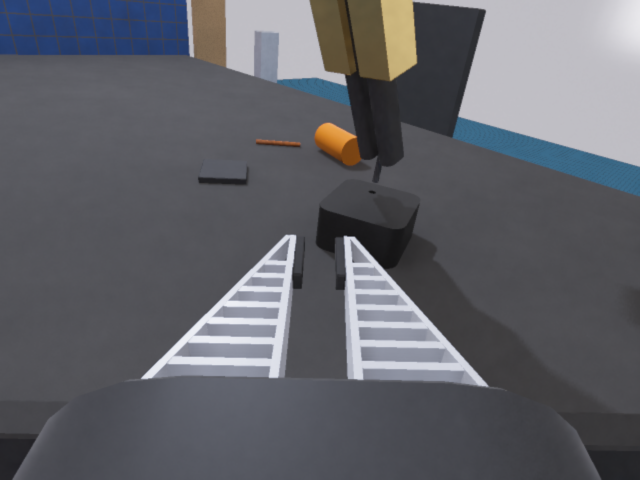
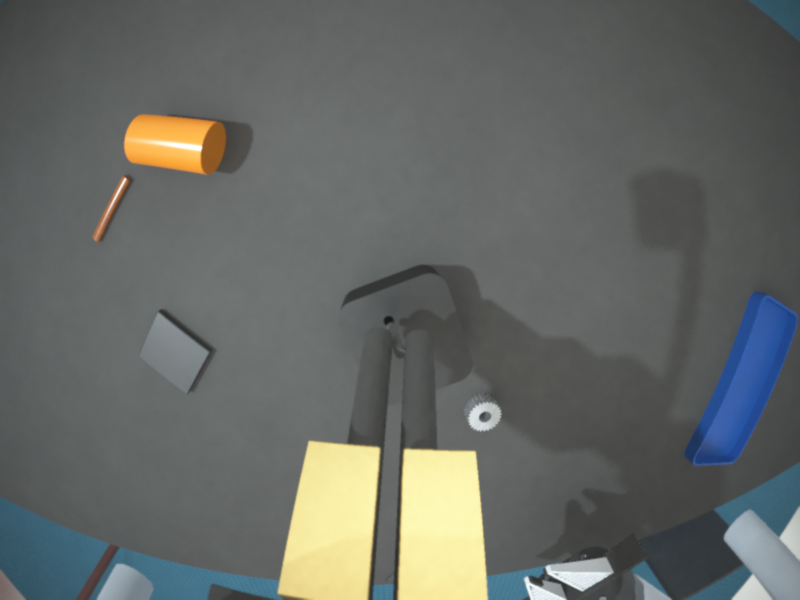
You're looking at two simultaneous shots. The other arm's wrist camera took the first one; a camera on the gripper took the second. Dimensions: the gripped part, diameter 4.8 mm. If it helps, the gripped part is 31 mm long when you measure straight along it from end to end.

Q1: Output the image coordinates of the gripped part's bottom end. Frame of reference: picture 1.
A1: [375, 181]
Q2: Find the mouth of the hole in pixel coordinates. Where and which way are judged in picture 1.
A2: [372, 192]
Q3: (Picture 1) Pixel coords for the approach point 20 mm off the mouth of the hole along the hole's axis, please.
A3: [376, 166]
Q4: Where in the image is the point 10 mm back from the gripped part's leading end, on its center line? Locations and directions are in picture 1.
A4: [378, 169]
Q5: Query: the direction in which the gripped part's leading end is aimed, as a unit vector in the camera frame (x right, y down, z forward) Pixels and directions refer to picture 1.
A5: [-0.13, 0.80, 0.59]
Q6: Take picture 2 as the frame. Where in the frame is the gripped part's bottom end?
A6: [391, 326]
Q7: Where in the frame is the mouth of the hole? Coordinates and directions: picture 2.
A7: [388, 321]
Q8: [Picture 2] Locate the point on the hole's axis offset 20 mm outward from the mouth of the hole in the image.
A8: [389, 333]
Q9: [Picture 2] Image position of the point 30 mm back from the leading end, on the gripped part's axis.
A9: [400, 352]
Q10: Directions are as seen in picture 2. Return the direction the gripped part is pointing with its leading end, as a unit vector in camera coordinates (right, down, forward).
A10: [-0.15, -0.31, 0.94]
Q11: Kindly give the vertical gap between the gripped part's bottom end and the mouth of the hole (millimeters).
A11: 9.1 mm
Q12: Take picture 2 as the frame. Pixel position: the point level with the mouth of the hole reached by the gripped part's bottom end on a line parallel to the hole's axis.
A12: [390, 321]
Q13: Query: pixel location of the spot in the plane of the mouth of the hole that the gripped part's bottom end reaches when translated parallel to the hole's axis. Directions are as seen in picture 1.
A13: [373, 192]
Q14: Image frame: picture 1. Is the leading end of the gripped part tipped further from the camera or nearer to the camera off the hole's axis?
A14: further
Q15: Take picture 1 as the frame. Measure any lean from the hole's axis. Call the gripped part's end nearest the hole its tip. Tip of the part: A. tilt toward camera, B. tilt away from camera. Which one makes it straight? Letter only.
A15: A
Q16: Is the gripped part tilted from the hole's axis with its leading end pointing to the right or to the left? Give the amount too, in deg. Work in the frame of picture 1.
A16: left, 2°
